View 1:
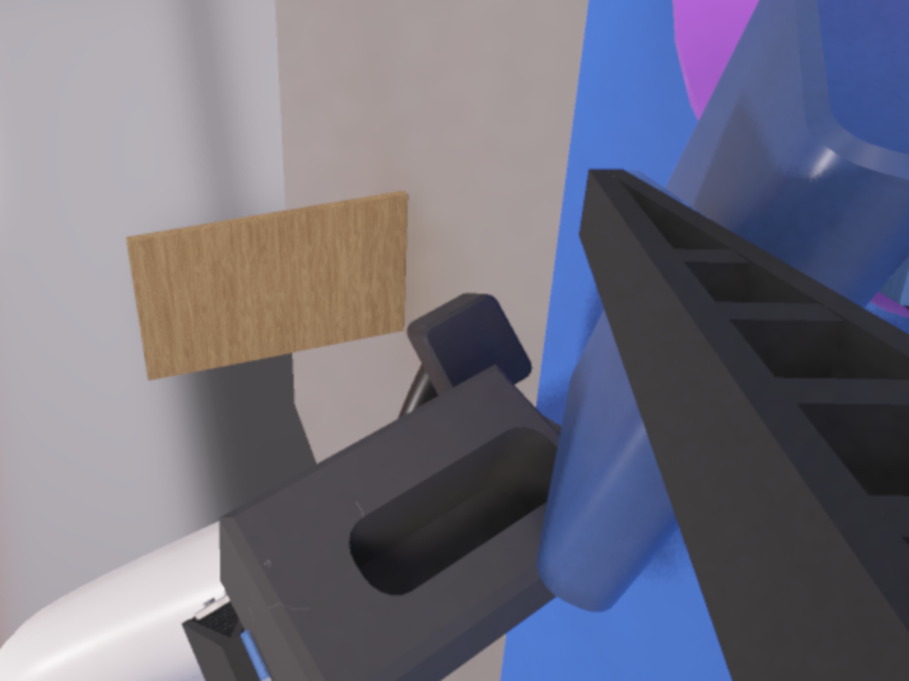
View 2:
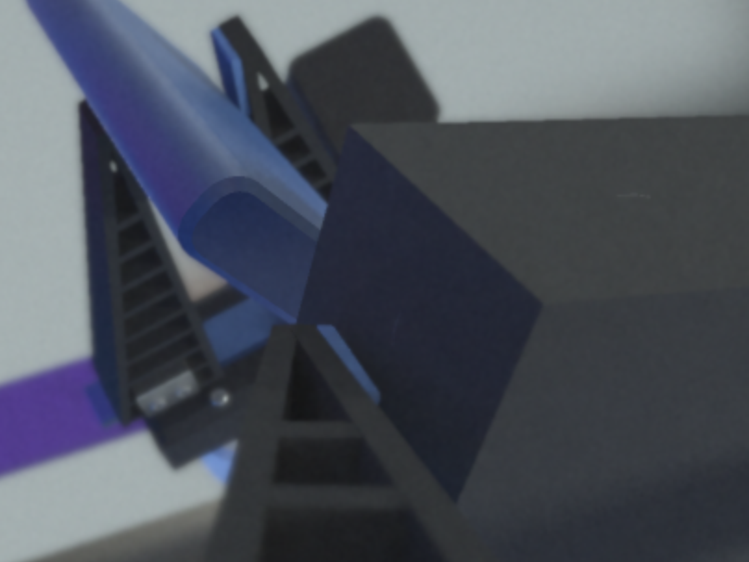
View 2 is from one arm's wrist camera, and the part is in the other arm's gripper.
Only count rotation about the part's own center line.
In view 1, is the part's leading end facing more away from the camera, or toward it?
Away
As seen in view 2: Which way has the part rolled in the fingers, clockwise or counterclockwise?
Counterclockwise
